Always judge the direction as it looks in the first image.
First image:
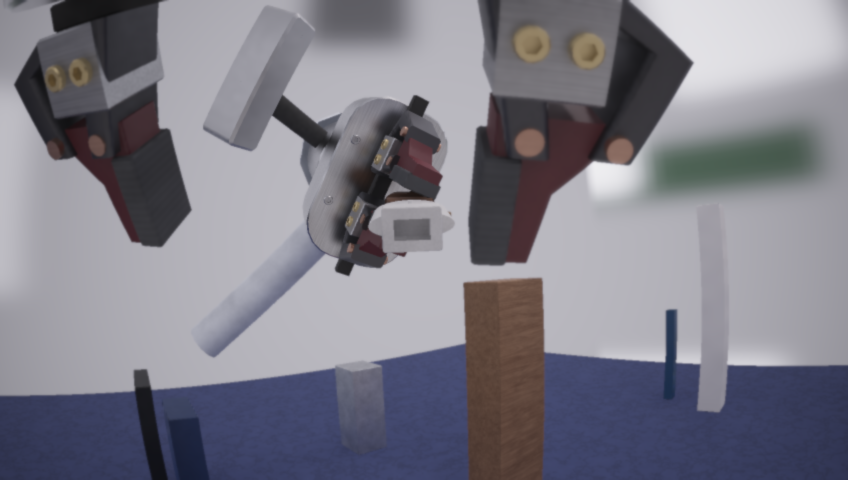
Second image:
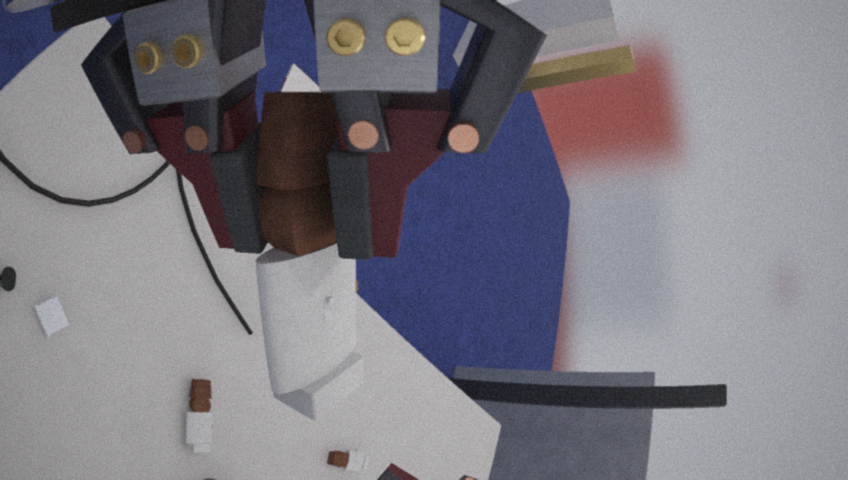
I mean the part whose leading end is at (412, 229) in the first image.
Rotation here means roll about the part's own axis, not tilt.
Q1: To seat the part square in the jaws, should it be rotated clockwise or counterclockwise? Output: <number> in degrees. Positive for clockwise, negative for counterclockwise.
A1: +27
